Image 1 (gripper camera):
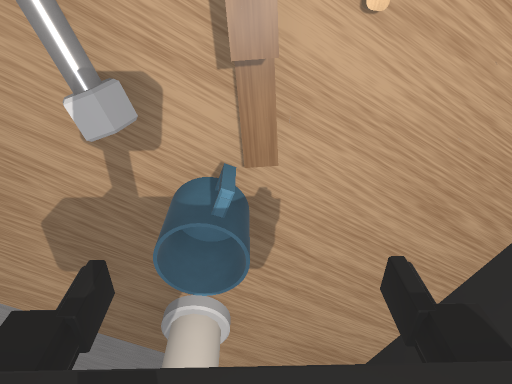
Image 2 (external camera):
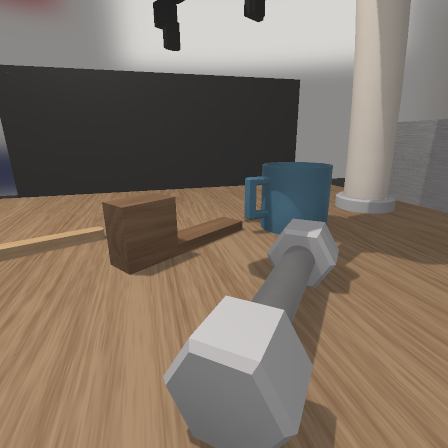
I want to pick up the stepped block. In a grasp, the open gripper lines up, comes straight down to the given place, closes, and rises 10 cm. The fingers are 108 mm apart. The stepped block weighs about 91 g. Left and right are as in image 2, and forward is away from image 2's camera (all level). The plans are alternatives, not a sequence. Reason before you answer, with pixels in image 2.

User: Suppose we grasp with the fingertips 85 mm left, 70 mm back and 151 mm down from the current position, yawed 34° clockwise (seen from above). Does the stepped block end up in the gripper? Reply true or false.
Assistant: Open fingertips: (120, 195) and (96, 225)
Their height above the table: 56 mm
Way in: clear.
The fingers overlap it by 4 mm from their tips.
They meet a corner or a slope.
That's too steep for friction to hold.
Answer: false

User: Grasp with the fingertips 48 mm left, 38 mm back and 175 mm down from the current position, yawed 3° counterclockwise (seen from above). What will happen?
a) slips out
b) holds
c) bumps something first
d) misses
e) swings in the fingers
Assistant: Open fingertips: (133, 213) and (199, 233)
Their height above the table: 32 mm
Way in: clear.
The fingers overlap it by 28 mm from their tips.
Width at the pads: 32 mm
Once gripped, the pads press on it head-on.
Weight: about 91 g
Center of mass: (162, 231), 3 mm horizontally from the middle of where it's gripped
The pads can hold that.
Answer: b

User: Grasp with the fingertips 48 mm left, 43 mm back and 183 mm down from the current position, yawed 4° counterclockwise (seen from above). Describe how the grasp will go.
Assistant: Open fingertips: (132, 222) and (199, 244)
Their height above the table: 24 mm
Way in: clear.
The fingers overlap it by 37 mm from their tips.
Width at the pads: 32 mm
Once gripped, the pads press on it head-on.
Weight: about 91 g
Center of mass: (162, 231), 1 mm horizontally from the middle of where it's gripped
The pads can hold that.
Answer: It's held firmly, and lifts cleanly.
